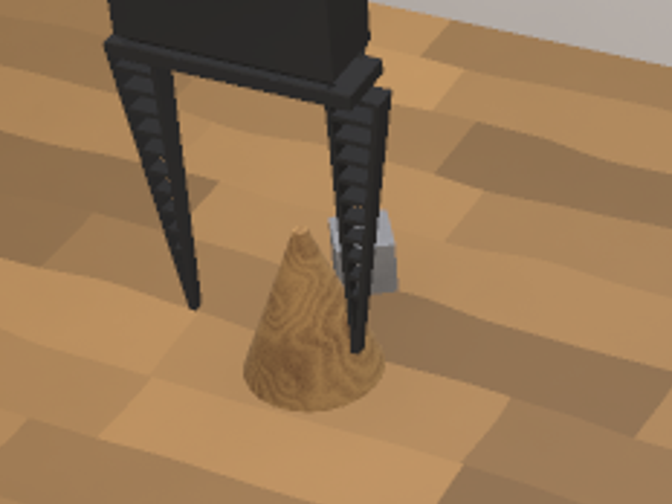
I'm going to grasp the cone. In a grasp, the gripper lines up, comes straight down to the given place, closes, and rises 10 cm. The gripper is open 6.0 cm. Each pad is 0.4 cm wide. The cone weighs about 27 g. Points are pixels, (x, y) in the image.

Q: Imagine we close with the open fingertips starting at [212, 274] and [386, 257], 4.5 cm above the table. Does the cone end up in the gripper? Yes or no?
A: Yes
